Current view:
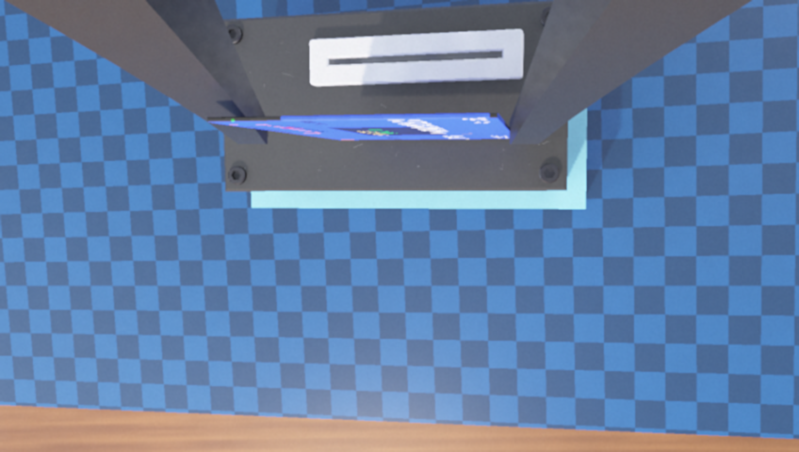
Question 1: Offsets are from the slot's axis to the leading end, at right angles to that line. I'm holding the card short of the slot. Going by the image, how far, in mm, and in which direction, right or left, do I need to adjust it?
5.4 mm, left

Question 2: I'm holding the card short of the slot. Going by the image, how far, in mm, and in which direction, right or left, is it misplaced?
5.4 mm, right

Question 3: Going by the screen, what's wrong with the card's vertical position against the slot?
It's low
